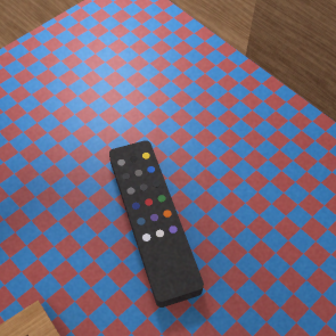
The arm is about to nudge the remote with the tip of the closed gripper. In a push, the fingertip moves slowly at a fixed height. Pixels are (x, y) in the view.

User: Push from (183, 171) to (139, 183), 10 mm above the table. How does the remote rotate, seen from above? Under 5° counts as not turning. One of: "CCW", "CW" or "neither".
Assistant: CCW
